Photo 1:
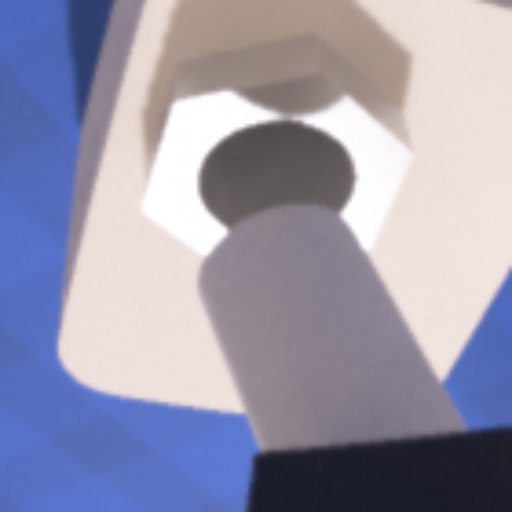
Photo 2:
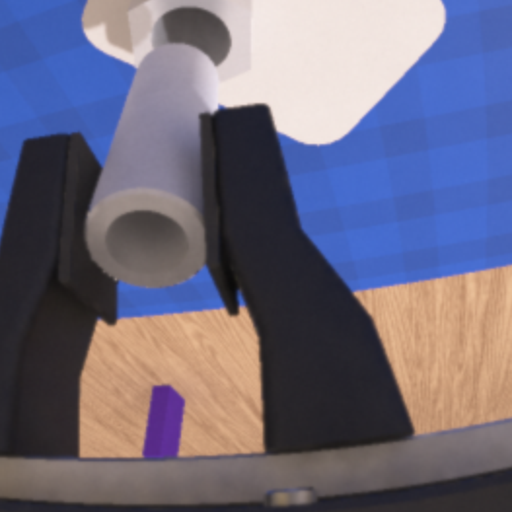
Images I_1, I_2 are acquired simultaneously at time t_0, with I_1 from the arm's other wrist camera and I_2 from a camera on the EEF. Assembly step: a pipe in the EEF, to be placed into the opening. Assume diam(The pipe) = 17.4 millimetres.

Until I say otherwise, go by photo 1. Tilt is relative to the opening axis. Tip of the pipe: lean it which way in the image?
Right
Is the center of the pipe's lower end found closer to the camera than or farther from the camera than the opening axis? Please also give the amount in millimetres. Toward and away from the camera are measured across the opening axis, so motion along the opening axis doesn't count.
Closer, 1.5 mm
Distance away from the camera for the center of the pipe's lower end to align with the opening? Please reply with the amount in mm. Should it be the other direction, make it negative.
1.5
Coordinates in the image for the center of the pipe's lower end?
(279, 269)
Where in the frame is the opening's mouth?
(276, 183)
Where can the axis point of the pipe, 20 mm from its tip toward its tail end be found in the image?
(351, 418)
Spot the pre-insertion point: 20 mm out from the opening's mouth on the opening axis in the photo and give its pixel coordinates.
(289, 316)
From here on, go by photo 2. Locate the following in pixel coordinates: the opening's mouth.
(190, 40)
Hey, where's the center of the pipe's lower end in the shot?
(176, 82)
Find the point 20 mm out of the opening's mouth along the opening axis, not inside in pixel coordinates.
(181, 96)
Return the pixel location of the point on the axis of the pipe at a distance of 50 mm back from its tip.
(148, 233)
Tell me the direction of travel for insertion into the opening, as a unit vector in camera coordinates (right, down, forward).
[0.14, -0.74, 0.66]
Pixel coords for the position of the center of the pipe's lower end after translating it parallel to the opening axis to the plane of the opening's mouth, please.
(184, 41)
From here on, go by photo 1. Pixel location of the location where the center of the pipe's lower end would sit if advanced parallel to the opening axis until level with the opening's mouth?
(271, 173)
